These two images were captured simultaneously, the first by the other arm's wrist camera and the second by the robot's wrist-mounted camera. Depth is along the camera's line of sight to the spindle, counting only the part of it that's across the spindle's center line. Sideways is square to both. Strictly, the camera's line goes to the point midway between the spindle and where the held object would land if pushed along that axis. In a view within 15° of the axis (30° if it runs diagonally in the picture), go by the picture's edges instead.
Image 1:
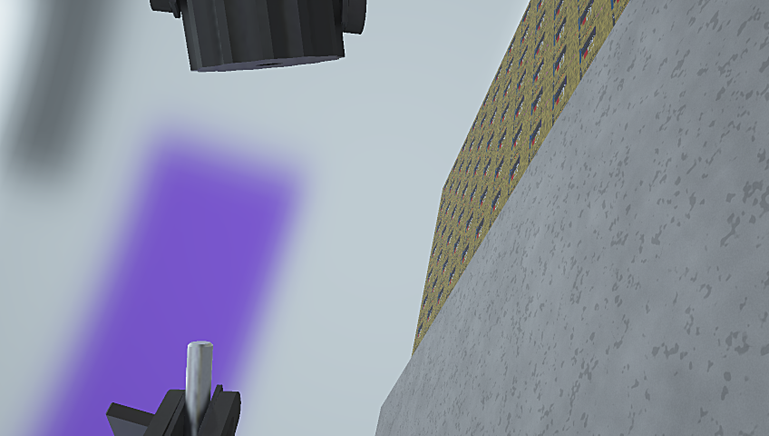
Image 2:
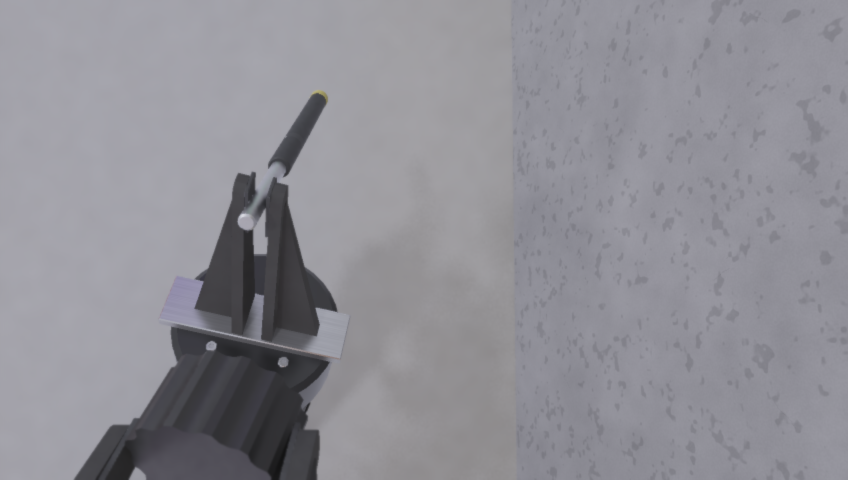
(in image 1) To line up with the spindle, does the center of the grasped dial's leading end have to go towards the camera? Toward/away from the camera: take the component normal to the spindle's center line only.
no

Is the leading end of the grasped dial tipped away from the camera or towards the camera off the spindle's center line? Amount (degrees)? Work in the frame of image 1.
13.1° away

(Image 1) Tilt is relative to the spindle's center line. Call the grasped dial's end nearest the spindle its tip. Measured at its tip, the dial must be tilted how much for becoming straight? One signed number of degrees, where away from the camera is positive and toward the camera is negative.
-13.1°

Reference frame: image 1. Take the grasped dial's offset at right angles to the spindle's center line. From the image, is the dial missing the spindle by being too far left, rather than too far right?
No

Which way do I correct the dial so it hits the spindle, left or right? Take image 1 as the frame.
left

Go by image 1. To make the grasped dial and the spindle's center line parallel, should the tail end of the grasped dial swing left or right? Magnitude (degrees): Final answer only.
10.9° right

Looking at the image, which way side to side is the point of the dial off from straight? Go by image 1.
Right
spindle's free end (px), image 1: (200, 342)
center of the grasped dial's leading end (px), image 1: (269, 64)
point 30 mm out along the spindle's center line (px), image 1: (206, 220)
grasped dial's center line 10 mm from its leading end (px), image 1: (263, 19)
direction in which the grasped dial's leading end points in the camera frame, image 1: [0.10, 0.97, 0.21]
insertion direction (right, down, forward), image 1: [-0.03, 1.00, -0.05]
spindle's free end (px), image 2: (246, 222)
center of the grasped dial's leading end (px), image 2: (238, 398)
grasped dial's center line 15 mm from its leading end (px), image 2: (211, 453)
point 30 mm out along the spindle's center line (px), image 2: (219, 269)
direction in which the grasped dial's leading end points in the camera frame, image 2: [0.20, -0.63, 0.75]
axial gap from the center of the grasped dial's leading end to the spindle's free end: 66.1 mm
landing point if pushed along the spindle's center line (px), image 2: (291, 264)
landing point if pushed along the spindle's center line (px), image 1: (257, 353)

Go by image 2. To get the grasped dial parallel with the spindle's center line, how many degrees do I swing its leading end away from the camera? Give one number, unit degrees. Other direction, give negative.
16.6

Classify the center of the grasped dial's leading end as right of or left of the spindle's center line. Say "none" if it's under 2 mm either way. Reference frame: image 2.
right

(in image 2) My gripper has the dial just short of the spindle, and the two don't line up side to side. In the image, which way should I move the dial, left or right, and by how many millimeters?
Left, 18.8 mm

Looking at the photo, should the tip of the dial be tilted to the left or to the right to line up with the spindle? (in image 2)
To the left.
